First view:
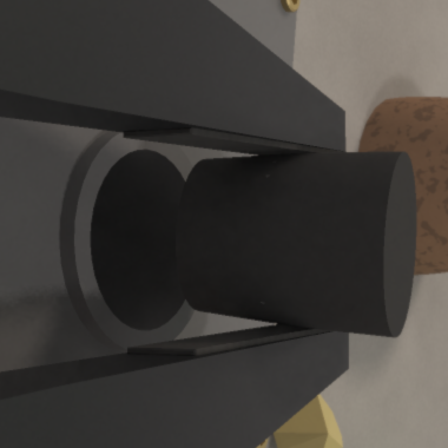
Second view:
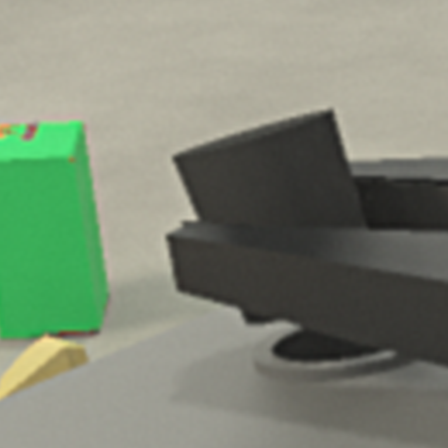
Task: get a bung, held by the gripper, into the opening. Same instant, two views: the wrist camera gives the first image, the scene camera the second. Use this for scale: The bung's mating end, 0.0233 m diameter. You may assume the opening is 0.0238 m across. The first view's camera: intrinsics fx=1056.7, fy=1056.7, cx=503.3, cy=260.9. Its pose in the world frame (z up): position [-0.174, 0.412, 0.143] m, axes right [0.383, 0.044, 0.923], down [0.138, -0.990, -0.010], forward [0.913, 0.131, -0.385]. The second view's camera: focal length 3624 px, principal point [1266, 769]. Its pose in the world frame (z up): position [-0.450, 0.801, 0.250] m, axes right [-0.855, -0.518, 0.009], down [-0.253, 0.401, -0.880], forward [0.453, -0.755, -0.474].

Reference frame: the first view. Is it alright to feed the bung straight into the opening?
Not yet. Swing the bung's back end 3° up in the image and 12° toward the camera, pivoting on its leading end. Shift the bung 0.7 mm down in the image and 5.2 mm toward the camera. Then push it straight in.
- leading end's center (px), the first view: [204, 235]
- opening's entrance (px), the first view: [148, 240]
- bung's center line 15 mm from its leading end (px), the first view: [314, 240]
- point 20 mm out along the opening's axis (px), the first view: [286, 240]
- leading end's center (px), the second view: [313, 305]
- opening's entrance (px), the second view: [350, 337]
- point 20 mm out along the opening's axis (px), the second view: [323, 209]
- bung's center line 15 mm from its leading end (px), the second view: [279, 209]
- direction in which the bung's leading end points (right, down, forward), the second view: [0.26, 0.92, 0.29]
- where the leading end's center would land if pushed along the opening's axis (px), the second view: [319, 337]
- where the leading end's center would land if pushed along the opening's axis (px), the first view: [171, 235]

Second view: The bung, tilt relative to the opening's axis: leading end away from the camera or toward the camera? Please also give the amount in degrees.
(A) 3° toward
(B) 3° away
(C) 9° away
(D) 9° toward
D

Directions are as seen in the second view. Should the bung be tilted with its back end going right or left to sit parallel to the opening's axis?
right
